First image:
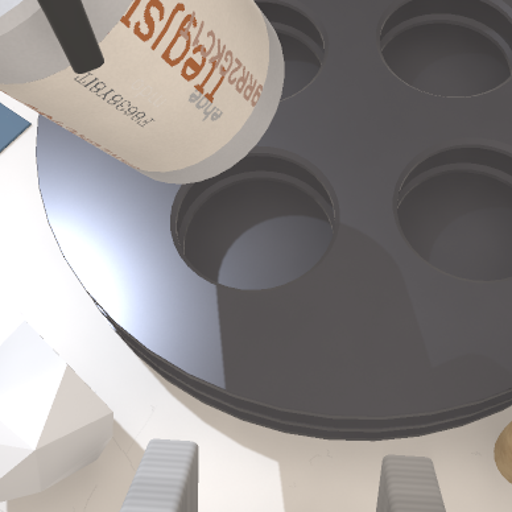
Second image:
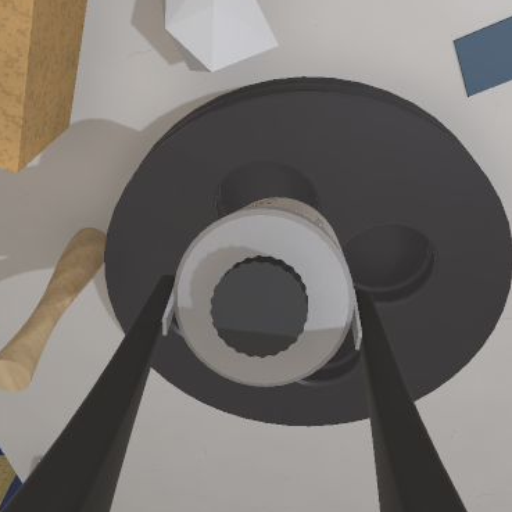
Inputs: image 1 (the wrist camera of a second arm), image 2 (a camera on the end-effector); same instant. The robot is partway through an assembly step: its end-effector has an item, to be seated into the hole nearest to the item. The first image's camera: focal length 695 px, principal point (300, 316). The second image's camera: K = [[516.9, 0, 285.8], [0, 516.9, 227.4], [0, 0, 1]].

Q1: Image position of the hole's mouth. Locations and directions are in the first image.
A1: (254, 215)
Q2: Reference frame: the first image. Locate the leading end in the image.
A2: (196, 91)
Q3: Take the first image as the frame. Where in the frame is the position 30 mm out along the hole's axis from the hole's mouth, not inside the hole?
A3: (248, 172)
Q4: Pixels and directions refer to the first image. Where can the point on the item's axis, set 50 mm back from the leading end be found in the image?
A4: (97, 3)
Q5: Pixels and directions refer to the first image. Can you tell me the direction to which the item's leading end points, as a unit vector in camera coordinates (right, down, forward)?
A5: [0.36, 0.15, 0.92]
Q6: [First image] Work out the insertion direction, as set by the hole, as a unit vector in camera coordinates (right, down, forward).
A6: [0.02, 0.40, 0.92]
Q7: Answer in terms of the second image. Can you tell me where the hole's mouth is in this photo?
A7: (266, 210)
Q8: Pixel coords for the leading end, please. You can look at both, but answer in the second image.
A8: (278, 258)
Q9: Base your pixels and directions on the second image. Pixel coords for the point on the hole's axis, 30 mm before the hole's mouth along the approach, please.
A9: (264, 235)
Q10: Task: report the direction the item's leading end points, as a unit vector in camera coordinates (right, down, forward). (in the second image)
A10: [0.05, -0.10, 0.99]
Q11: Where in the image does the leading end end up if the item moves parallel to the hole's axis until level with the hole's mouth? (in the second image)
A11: (282, 196)
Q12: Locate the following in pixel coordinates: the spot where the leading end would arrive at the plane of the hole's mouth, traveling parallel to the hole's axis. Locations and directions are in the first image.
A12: (222, 208)
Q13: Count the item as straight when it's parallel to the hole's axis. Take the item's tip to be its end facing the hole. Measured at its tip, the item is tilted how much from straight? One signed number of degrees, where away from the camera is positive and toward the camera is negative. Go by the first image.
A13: +10.3°
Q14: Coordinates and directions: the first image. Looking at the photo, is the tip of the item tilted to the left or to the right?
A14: To the right.
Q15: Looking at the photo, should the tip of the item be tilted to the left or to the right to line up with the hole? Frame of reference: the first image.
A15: To the left.
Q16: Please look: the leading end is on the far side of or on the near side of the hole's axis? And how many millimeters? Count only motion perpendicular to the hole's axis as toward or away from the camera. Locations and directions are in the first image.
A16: far side, 6 mm
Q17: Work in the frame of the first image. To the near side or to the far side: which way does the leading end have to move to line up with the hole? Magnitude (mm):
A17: near side, 6 mm
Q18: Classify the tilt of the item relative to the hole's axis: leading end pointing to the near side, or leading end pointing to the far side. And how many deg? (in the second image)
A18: far side, 24.3°
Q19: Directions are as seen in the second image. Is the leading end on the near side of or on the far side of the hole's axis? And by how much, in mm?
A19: near side, 11 mm
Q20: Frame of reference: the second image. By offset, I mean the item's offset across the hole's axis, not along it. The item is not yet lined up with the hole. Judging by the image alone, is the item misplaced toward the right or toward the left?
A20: Toward the right
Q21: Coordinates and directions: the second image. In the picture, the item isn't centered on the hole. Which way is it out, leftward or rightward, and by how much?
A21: Rightward, 9 mm
